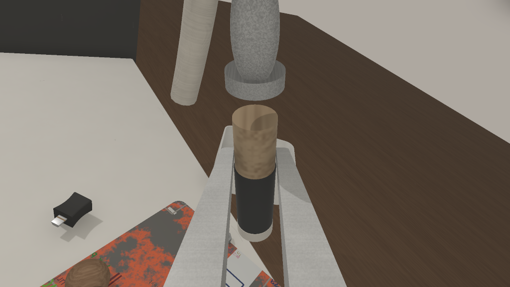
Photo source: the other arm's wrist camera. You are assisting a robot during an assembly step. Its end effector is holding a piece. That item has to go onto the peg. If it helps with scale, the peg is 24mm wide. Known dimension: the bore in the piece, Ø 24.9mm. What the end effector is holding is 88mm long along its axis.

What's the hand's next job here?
It's lined up and straight, so slide it straight on.
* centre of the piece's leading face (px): (255, 85)
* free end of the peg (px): (254, 116)
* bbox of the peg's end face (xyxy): [232, 104, 277, 130]
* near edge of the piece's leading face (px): (255, 101)
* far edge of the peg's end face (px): (254, 104)
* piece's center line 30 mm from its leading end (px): (255, 21)
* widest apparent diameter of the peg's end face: 46 px
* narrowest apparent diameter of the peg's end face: 26 px
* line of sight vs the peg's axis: 55°
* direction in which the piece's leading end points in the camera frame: [0.00, 0.77, 0.64]
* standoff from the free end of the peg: 18.2 mm
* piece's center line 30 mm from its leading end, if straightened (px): (255, 21)
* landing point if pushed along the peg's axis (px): (255, 116)
